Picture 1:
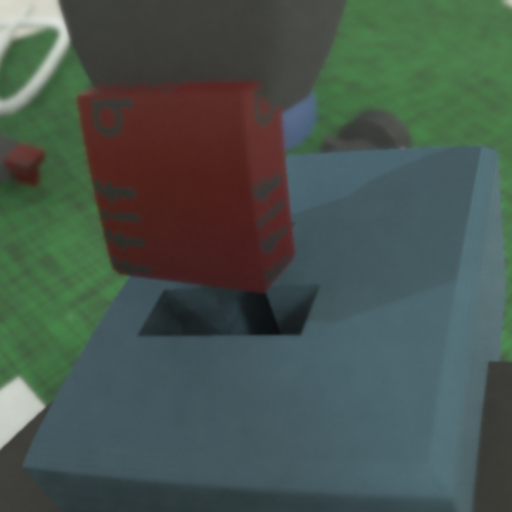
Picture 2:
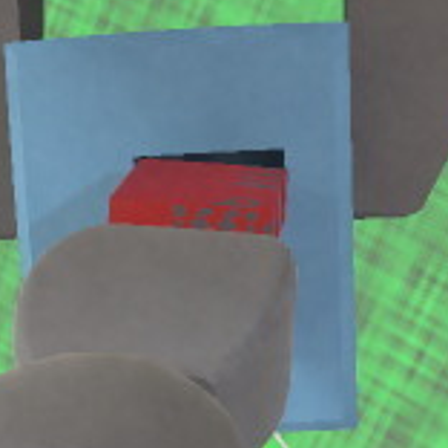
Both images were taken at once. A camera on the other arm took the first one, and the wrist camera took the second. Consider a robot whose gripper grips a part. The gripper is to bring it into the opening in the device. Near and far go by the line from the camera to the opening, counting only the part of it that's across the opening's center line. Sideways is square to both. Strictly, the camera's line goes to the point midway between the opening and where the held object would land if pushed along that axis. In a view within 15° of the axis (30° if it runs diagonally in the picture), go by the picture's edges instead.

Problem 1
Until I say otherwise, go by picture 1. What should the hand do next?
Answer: Swing the part's tail end 9.1° left and 4.6° to the near side, pivoting on its tip. Turn it 6.5° counterclockwise, as seen from its tail end. Then guide it straight in.
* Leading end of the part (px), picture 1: (230, 241)
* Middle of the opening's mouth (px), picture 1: (244, 274)
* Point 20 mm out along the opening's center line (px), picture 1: (170, 28)
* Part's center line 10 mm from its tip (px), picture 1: (213, 113)
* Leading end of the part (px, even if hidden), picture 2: (211, 231)
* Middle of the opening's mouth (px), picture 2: (211, 226)
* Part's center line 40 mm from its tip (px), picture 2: (118, 422)
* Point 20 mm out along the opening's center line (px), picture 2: (194, 263)
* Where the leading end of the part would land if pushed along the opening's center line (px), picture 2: (214, 226)
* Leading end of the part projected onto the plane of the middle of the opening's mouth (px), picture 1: (241, 274)
